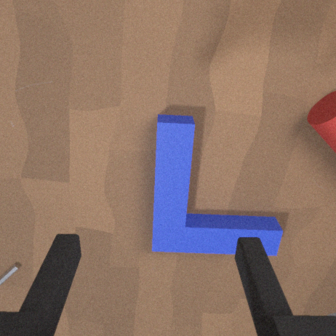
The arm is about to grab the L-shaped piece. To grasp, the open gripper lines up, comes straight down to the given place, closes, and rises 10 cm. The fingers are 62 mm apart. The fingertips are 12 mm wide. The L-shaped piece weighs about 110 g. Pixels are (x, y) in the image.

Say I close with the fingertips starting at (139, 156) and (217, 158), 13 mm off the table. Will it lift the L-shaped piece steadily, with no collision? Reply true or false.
true
